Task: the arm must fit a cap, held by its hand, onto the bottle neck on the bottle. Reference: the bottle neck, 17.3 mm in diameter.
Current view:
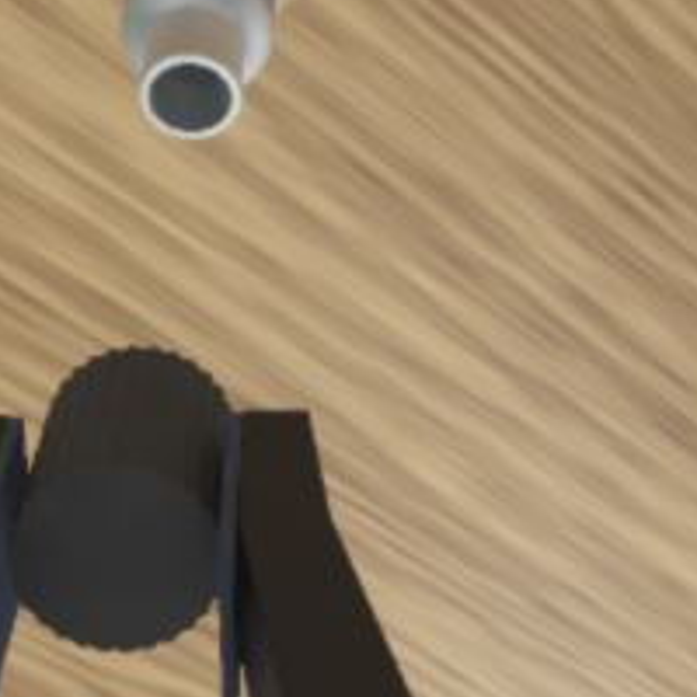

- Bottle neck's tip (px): (190, 98)
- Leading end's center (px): (141, 430)
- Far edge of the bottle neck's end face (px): (185, 139)
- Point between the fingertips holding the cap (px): (130, 482)
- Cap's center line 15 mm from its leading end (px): (128, 498)
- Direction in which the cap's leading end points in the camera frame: [-0.02, -0.29, 0.96]
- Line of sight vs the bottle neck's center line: 35°
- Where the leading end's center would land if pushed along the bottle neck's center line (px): (179, 97)
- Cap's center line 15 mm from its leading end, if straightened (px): (130, 528)

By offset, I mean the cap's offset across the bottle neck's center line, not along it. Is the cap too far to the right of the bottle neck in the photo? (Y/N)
N

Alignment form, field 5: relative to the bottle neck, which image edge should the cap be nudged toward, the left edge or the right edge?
Right edge

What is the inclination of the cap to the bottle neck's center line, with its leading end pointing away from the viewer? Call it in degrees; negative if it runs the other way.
17

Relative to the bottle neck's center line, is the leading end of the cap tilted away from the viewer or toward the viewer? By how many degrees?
17° away
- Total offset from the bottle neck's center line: 1.8 mm
